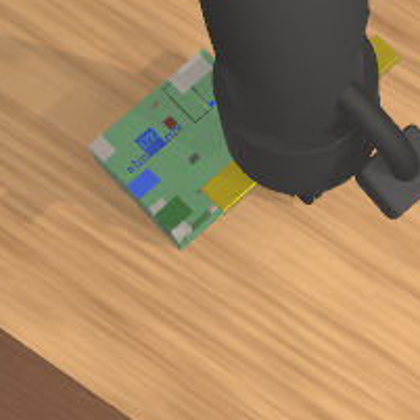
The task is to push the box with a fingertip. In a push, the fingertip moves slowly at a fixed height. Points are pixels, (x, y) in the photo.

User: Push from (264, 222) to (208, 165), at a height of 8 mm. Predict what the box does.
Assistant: It slides along with almost no turn.
